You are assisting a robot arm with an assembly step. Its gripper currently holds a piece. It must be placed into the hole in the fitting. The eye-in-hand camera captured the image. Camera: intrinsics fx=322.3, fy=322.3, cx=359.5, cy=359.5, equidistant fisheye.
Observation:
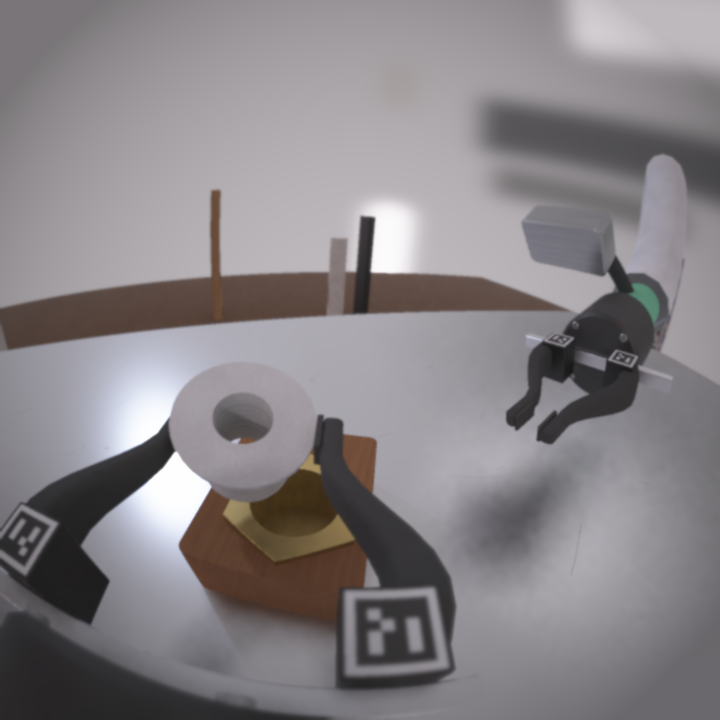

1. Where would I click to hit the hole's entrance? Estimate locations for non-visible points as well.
(294, 499)
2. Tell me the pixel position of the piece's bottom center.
(245, 459)
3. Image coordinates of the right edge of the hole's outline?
(338, 493)
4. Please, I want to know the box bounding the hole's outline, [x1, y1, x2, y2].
[249, 468, 340, 536]
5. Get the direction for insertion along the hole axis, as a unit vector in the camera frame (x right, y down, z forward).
[-0.08, 0.91, 0.42]
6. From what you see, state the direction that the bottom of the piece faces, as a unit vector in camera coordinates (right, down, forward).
[-0.25, 0.70, 0.67]
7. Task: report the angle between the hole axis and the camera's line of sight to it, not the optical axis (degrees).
40 degrees
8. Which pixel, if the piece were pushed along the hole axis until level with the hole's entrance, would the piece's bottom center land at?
(250, 484)
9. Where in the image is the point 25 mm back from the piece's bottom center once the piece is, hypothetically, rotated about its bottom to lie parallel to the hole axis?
(237, 405)
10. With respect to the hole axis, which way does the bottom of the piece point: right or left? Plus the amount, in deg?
Left, 4 degrees
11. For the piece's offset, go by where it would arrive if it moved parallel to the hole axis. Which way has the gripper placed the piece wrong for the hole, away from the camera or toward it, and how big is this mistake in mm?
Away from the camera, 11 mm.
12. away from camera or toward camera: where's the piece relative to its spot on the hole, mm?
away from camera, 11 mm
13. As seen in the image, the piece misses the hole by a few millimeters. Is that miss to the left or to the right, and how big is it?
To the left, 17 mm
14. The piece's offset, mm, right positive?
-17 mm
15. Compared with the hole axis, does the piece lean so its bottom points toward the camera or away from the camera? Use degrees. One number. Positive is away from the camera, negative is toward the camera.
21
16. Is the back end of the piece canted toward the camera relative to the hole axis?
Yes
